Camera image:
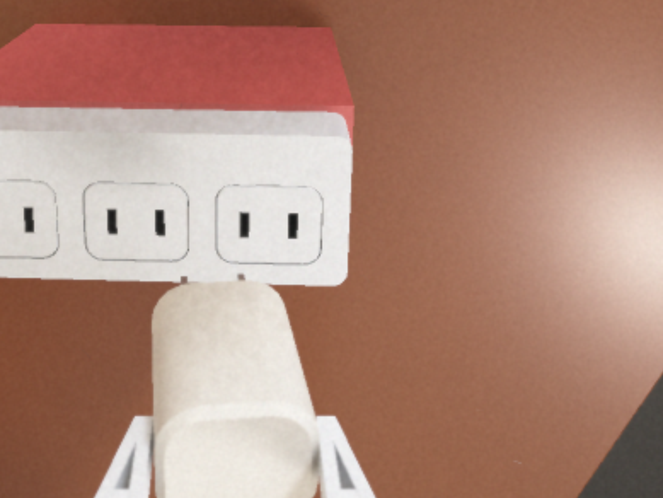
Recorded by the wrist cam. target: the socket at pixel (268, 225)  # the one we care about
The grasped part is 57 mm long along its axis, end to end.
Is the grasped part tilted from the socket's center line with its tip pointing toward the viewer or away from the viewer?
Toward
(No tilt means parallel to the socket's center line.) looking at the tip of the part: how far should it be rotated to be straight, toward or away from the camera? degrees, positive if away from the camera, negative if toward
+3°
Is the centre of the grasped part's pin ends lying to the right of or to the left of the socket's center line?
Left
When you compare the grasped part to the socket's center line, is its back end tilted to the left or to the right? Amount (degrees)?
9 degrees right
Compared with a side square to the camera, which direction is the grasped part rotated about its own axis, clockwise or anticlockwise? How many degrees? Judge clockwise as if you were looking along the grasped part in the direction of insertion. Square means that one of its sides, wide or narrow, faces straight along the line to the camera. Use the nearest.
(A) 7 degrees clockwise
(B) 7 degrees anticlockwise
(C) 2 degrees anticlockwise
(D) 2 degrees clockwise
A
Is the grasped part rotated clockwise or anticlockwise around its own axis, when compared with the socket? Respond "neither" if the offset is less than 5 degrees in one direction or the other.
neither
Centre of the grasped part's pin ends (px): [212, 286]
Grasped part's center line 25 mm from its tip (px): [221, 353]
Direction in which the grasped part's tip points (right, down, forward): [-0.10, -0.33, 0.94]
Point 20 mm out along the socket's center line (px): [267, 260]
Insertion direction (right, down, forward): [0.05, -0.28, 0.96]
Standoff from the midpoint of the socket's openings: 33.5 mm
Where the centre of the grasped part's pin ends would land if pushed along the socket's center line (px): [221, 224]
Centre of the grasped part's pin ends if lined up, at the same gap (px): [267, 287]
